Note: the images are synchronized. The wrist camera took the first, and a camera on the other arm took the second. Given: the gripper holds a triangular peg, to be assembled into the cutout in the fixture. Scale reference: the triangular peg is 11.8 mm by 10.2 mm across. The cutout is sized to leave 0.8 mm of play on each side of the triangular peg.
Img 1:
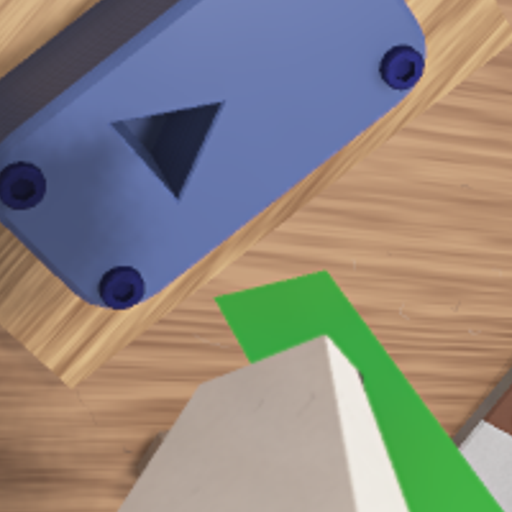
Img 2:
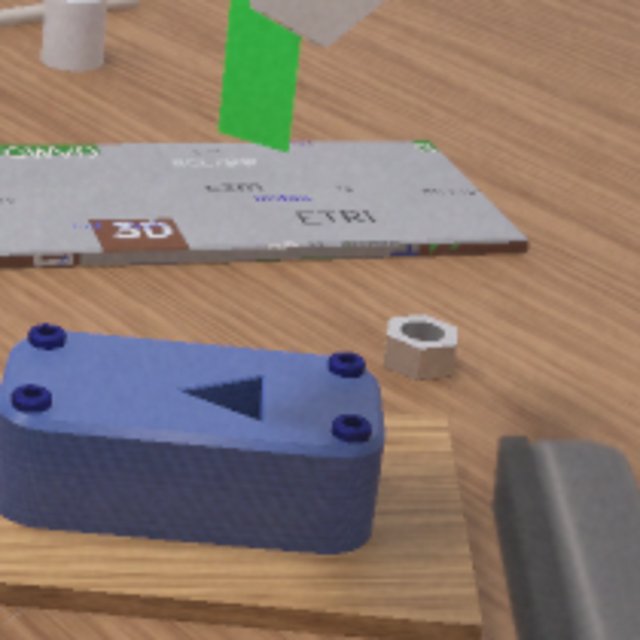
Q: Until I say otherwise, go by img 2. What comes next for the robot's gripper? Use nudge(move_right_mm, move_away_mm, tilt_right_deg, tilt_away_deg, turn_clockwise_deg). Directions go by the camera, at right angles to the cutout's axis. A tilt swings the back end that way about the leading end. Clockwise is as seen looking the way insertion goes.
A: nudge(-0.2, 0.3, 0, 0, 0)
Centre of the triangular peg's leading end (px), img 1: [272, 312]
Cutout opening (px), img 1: [171, 143]
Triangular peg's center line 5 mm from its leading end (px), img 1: [289, 338]
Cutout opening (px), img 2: [235, 395]
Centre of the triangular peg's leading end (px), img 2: [264, 136]
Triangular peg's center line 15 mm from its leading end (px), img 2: [275, 37]
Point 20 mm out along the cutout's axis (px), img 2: [248, 276]
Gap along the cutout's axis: 0.0424 m
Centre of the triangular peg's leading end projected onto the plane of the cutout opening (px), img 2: [236, 396]
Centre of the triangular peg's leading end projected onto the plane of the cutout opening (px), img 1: [168, 142]
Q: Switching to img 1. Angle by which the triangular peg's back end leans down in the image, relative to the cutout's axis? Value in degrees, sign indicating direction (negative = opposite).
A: 0
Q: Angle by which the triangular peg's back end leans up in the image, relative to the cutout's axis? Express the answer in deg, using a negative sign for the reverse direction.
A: 0
